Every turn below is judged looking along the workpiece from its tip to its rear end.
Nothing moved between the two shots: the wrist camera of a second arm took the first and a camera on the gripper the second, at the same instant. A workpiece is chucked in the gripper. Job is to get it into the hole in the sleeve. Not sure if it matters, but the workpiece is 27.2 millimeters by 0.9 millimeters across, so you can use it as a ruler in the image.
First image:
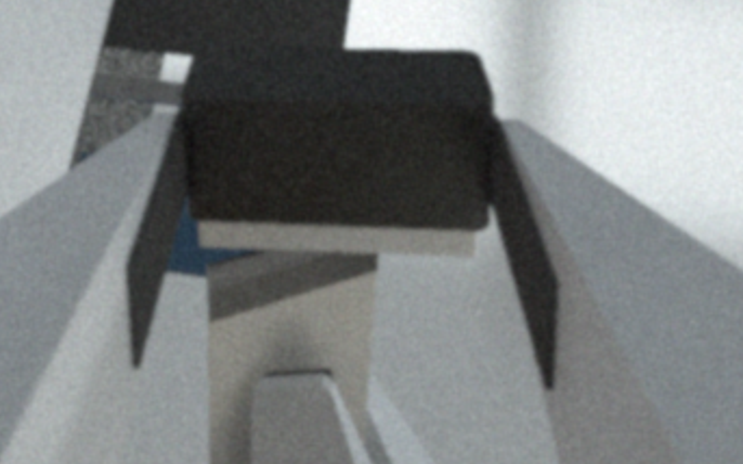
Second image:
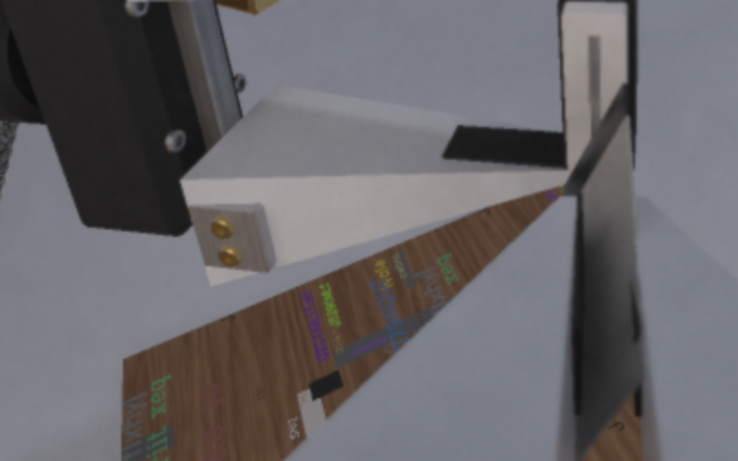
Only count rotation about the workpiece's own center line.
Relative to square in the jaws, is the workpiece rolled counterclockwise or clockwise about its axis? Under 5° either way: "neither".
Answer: Counterclockwise

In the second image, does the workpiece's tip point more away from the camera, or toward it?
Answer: Away
